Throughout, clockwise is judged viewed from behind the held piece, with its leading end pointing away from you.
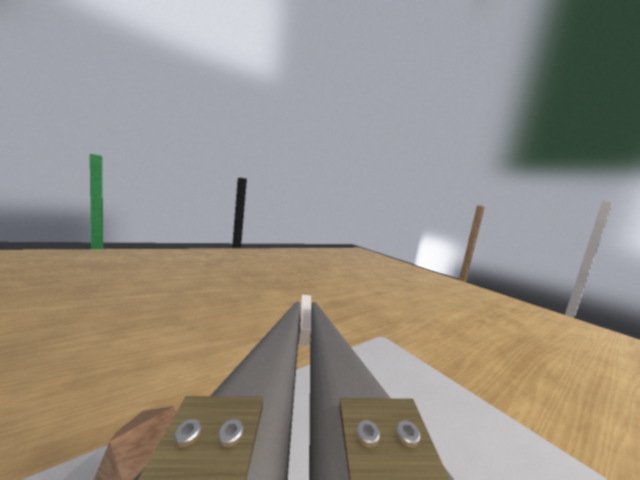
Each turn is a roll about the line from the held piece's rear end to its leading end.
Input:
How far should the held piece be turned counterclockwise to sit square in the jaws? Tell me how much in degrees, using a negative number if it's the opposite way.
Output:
+5.0
